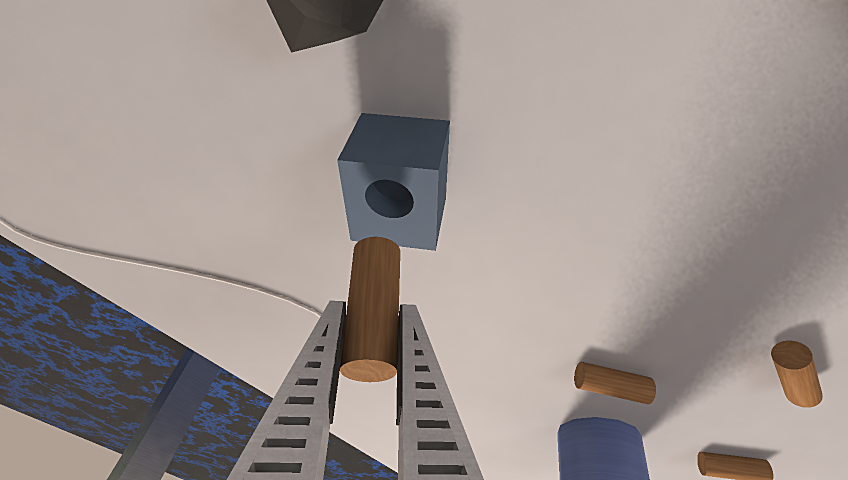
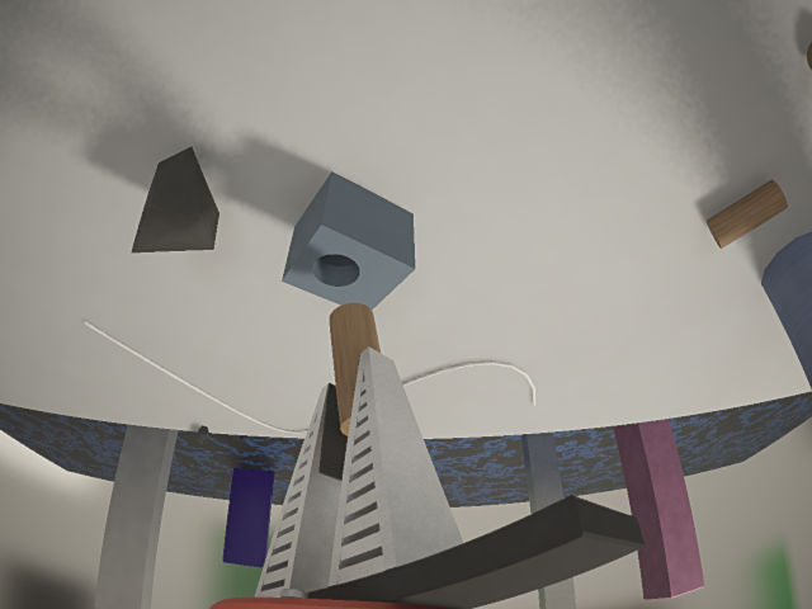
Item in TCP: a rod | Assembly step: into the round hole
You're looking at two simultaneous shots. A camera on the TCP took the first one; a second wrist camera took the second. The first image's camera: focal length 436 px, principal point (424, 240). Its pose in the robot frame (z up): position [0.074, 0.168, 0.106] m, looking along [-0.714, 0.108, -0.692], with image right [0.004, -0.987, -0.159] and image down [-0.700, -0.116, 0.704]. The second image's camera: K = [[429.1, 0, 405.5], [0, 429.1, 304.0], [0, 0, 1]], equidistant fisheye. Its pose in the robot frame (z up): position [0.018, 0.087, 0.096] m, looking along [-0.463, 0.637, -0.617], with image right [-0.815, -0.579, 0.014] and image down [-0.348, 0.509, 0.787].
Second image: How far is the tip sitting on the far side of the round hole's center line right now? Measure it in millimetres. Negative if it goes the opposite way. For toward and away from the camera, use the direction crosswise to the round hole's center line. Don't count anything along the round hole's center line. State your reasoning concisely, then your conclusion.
The second image: tip at (351, 318), round hole at (336, 271)
The first image: tip at (377, 251), round hole at (389, 199)
Let g be the gap along the axis, d the offset away from the second image's camera, and s the offset to the right in the second image
s ≈ 7.6 mm
In the second image it looks 16.5 mm out along the axis: 0.74 g + 0.67 d - 0.02 s = 16.5
In the first image it looks 1.7 mm across the axis (right is positive): -0.74 d + 0.67 s = 1.7
Solving: g = 18.4 mm, d = 4.6 mm
Answer: +4.6
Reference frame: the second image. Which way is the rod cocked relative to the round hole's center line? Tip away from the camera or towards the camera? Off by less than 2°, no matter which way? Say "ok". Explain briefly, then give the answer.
If it were straight, the rod would be seen about 54° from end-on
It's seen about 48° from end-on
Its back end leans 54 - 48 = 6° towards the camera, so its tip points away from the camera
Answer: Away
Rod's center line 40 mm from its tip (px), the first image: (369, 358)
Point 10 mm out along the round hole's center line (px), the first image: (383, 217)
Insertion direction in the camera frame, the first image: [0.16, -0.70, 0.69]
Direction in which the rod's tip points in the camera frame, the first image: [-0.01, -0.78, 0.63]
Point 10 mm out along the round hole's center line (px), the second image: (333, 291)
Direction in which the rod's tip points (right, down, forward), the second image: [-0.19, -0.72, 0.67]
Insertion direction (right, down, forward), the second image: [-0.01, -0.79, 0.62]
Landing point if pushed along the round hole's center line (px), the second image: (354, 280)
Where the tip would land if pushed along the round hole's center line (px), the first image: (388, 216)
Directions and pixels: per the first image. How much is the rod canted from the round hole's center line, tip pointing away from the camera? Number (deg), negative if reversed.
-2
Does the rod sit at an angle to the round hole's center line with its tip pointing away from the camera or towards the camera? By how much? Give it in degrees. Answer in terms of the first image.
Towards, 2°
